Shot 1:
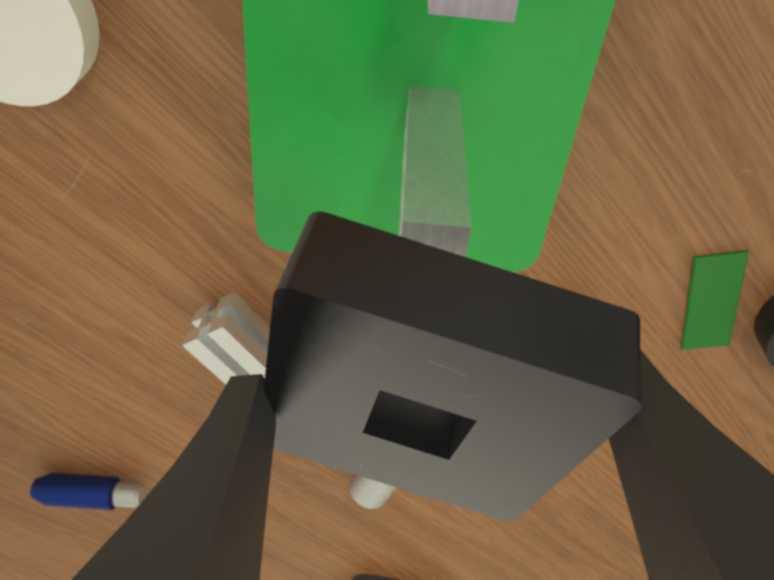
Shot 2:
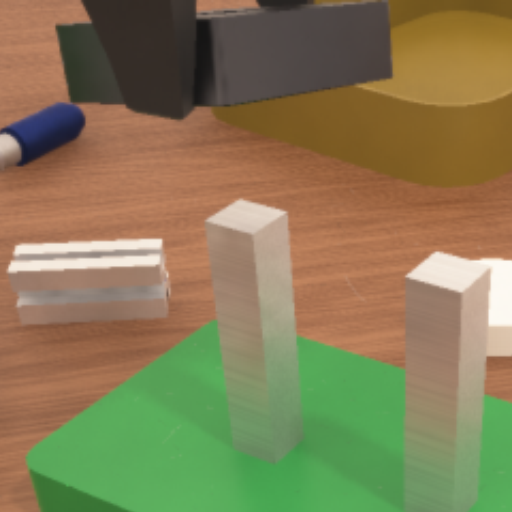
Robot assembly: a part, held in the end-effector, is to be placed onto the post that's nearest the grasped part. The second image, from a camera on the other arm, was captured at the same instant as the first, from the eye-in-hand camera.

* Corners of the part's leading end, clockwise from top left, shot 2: (65, 103), (237, 77), (398, 77), (227, 107)
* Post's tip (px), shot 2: (246, 216)

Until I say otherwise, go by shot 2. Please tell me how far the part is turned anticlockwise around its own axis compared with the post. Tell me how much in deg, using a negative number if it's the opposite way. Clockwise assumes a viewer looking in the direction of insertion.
-8
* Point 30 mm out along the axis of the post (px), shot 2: (232, 80)

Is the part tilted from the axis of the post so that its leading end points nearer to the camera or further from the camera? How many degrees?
14° nearer

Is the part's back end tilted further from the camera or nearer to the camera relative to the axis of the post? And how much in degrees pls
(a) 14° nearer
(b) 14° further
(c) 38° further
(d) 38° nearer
b
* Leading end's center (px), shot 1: (434, 351)

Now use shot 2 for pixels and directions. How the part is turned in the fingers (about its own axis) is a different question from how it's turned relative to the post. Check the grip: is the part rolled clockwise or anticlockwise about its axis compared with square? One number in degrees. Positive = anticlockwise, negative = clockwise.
-18
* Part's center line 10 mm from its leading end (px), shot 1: (422, 401)
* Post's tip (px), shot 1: (432, 251)
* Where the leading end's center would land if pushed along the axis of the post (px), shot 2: (245, 216)
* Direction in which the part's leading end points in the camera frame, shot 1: [0.23, -0.75, 0.62]
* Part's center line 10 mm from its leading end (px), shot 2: (226, 38)
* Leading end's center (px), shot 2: (233, 90)
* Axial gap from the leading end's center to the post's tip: 28 mm
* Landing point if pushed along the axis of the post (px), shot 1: (433, 252)

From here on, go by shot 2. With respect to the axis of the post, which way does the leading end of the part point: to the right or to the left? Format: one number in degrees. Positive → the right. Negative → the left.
+2
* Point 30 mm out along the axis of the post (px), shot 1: (434, 360)

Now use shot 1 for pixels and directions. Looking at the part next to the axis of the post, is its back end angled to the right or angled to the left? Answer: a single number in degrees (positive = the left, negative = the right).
+11

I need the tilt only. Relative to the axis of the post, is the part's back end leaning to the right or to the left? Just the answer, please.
Left
